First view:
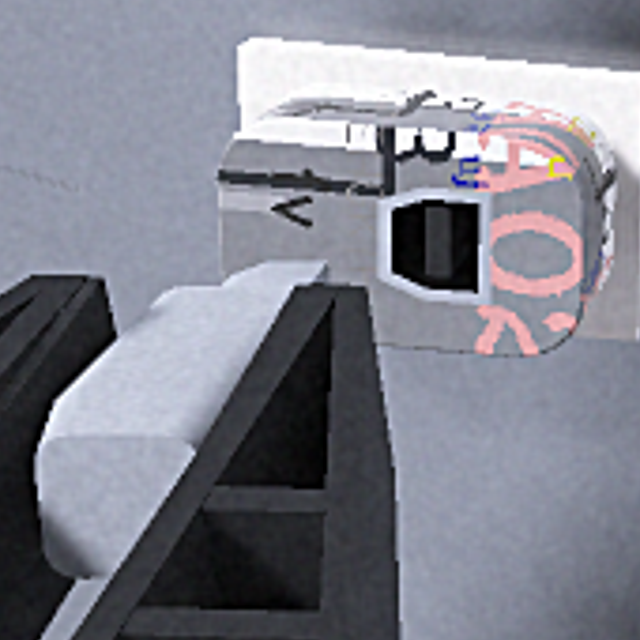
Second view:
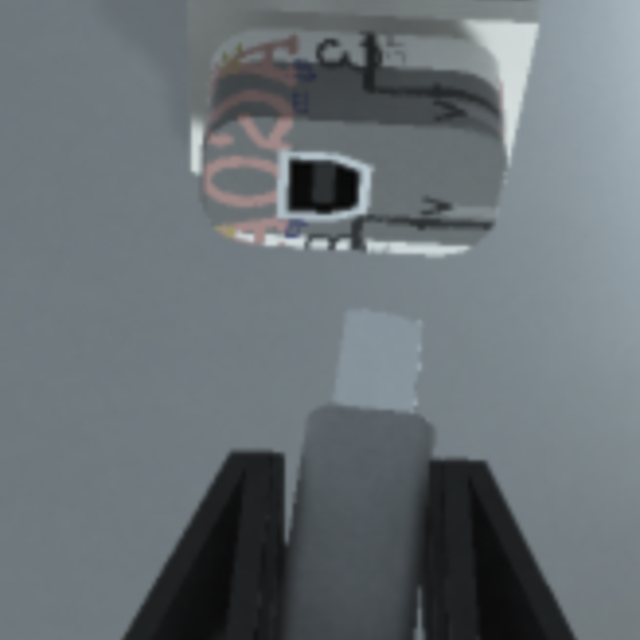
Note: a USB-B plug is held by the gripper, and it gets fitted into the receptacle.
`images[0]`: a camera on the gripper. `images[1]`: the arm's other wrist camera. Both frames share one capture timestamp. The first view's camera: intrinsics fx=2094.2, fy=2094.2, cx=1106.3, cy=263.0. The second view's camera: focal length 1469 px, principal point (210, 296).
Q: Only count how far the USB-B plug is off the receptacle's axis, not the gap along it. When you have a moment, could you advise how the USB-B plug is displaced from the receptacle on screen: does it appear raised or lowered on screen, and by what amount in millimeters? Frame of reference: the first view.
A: Raised, 1.0 mm
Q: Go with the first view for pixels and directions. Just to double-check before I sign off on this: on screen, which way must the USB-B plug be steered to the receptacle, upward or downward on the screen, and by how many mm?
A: Downward, 1.0 mm
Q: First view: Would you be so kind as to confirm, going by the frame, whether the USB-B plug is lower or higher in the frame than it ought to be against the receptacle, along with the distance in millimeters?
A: Higher, 1.0 mm
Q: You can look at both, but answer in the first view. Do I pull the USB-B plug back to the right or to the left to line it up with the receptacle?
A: right
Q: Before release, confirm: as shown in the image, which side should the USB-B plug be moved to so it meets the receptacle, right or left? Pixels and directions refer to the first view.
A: Right
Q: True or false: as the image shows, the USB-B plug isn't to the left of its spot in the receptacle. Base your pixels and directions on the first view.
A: False
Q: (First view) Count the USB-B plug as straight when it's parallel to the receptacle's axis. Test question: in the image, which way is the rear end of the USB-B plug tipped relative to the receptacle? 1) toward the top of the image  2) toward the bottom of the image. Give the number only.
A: 1
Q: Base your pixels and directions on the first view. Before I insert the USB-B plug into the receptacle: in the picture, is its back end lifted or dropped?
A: Lifted
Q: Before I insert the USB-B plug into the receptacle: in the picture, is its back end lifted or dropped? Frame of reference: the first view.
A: Lifted
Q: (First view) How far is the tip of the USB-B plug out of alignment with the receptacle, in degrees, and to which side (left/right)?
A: 5 degrees, left
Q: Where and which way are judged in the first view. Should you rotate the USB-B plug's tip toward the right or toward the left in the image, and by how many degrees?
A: Toward the right, 5°
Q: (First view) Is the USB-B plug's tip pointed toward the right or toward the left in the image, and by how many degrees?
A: Toward the left, 5°
